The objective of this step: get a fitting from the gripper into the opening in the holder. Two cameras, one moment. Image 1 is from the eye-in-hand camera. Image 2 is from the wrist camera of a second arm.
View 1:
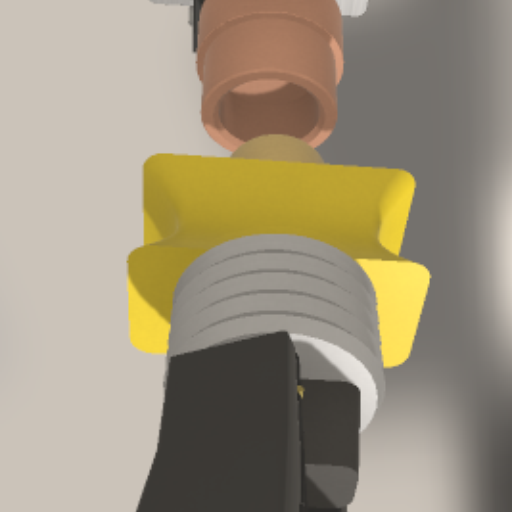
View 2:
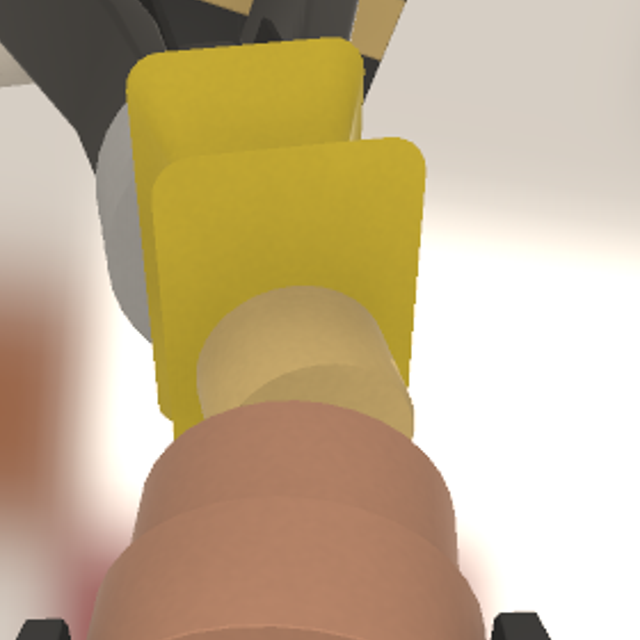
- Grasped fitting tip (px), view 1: (275, 174)
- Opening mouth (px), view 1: (269, 118)
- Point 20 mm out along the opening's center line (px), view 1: (267, 206)
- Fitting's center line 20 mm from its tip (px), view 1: (274, 249)
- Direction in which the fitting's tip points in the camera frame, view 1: [0.02, -0.70, 0.72]
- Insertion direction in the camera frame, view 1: [0.02, -0.85, 0.52]
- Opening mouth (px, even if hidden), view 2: (296, 524)
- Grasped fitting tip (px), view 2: (317, 446)
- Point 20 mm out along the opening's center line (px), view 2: (307, 379)
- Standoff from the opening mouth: 11.9 mm
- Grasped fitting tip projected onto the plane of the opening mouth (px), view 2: (311, 537)
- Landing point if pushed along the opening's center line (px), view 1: (276, 123)
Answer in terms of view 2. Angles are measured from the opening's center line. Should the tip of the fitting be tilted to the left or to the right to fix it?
The tip should be tilted to the left.
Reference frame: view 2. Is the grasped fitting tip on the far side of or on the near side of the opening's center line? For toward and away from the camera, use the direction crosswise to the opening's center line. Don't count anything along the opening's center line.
Far side
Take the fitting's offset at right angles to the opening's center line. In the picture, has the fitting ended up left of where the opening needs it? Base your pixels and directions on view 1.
No
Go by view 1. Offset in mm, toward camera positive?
-1.3 mm
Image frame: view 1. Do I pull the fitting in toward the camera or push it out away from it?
Pull it in toward the camera, 1.3 mm.
